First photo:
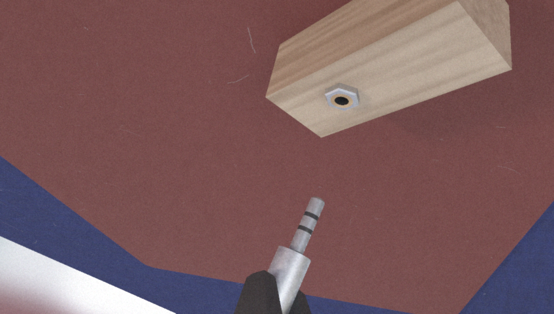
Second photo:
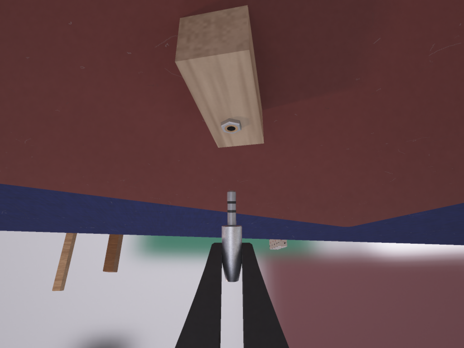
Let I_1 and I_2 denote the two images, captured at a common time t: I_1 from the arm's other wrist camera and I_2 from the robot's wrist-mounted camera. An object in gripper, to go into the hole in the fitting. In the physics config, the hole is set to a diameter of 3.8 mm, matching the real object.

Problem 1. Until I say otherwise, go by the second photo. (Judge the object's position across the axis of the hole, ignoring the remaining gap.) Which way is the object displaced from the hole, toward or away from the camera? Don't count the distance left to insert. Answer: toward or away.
away
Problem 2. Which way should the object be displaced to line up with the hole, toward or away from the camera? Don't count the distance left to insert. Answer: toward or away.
toward
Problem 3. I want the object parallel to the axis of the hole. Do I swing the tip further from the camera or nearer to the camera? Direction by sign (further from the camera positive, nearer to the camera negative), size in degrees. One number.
+16
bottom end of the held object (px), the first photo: (318,198)
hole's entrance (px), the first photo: (341,100)
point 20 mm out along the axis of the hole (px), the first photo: (330,166)
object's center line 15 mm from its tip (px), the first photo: (293,257)
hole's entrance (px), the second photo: (231,128)
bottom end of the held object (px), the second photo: (231,190)
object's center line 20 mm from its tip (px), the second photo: (231,241)
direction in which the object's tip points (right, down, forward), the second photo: [-0.01, -0.99, 0.11]
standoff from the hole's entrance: 28.4 mm
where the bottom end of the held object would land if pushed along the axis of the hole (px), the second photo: (231,130)
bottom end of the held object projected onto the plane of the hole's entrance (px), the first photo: (336,102)
